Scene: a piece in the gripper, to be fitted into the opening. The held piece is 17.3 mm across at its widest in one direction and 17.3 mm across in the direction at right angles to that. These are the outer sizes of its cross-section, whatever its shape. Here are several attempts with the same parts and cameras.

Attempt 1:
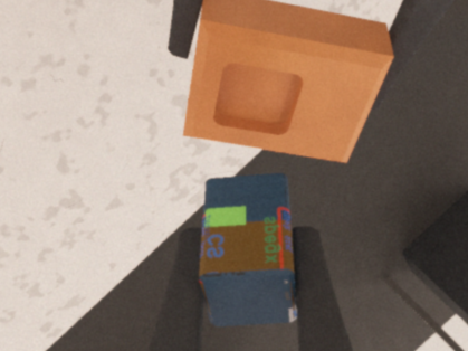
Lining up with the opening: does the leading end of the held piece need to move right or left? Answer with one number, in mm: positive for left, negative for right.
-1.1
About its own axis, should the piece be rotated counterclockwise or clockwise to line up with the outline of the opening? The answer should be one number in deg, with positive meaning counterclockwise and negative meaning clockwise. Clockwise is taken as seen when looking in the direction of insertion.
-17
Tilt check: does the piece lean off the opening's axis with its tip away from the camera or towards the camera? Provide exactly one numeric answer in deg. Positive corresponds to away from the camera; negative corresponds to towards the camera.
2

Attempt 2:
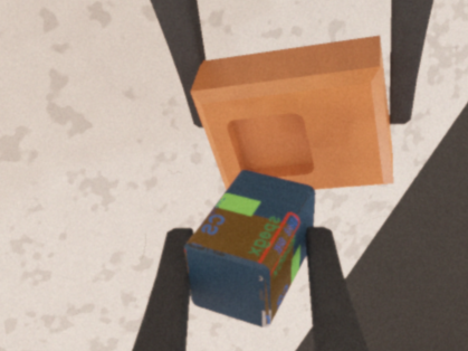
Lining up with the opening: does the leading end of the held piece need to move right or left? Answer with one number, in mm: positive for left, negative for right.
3.9
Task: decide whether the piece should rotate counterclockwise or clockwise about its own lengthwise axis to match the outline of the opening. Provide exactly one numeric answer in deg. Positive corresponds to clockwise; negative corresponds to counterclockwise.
-11
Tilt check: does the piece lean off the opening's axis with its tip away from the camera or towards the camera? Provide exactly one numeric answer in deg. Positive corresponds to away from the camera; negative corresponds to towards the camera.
3
